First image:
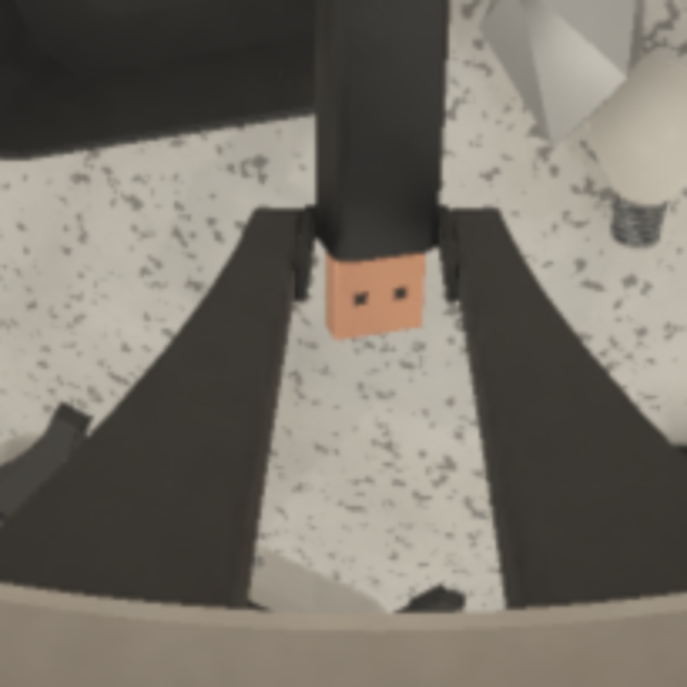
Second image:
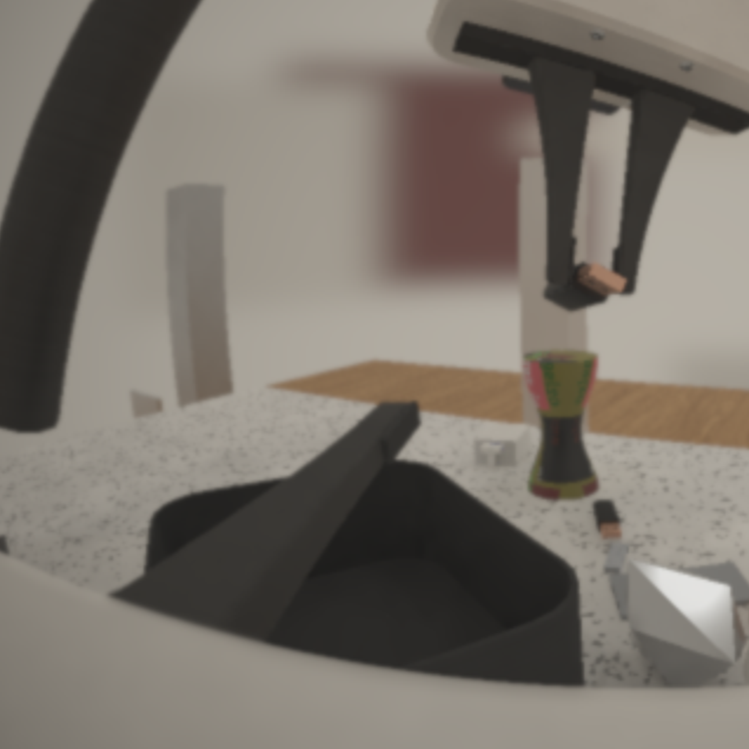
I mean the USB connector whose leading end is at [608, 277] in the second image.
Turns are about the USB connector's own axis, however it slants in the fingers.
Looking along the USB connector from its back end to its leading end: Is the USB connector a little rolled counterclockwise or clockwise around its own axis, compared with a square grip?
counterclockwise

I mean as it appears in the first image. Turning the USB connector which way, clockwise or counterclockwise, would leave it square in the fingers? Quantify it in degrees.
19 degrees clockwise
